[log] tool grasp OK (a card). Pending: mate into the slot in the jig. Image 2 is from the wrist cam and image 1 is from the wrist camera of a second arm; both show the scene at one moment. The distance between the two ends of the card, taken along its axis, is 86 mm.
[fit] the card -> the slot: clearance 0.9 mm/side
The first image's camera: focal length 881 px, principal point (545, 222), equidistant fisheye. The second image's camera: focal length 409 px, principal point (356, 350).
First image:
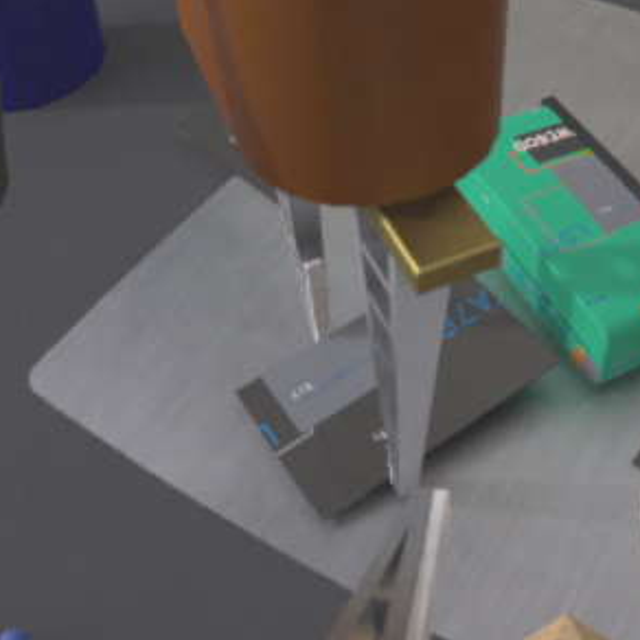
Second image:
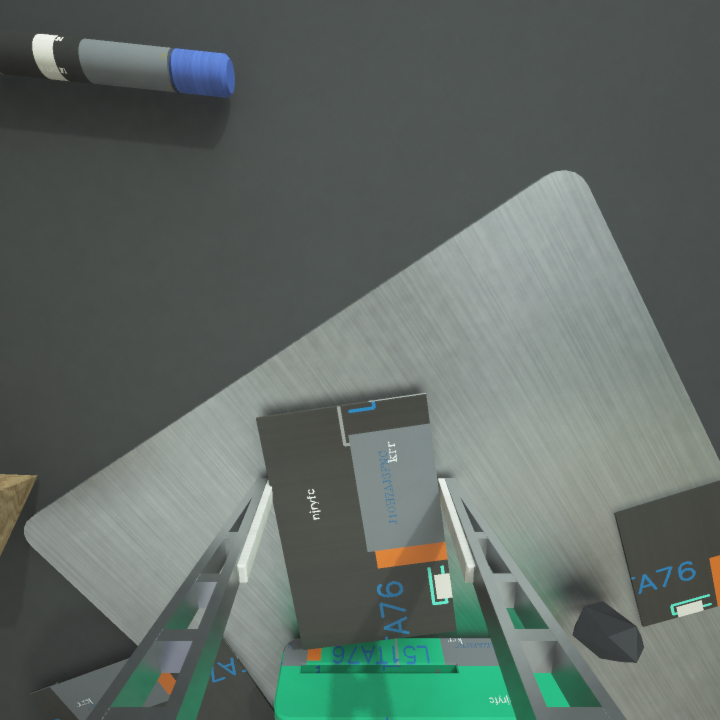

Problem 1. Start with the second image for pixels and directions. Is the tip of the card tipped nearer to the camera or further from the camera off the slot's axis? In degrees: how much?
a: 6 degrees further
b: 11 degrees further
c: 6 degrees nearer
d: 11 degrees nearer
c
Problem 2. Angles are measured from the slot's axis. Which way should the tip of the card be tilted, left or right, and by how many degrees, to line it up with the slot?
Left, 9 degrees
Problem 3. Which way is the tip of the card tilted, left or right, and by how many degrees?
Right, 9 degrees
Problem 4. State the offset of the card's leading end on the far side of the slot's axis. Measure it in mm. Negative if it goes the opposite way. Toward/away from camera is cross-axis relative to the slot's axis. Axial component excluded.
-0.1
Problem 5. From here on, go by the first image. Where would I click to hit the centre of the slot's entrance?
(541, 293)
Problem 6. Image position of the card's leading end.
(505, 307)
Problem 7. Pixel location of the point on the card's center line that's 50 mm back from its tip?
(375, 390)
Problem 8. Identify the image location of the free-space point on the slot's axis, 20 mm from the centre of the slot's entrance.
(487, 314)
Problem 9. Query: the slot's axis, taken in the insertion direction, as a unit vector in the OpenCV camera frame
[0.85, -0.30, 0.43]
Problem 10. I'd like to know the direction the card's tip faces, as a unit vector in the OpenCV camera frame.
[0.77, -0.47, 0.44]
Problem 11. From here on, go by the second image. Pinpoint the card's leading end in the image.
(379, 640)
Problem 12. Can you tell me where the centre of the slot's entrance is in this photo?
(378, 667)
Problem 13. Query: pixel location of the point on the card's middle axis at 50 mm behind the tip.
(357, 509)
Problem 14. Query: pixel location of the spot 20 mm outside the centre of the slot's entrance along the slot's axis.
(379, 624)
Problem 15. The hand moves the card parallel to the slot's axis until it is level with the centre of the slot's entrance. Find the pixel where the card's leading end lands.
(378, 668)
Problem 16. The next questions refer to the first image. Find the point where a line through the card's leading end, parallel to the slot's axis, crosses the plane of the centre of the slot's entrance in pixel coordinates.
(541, 293)
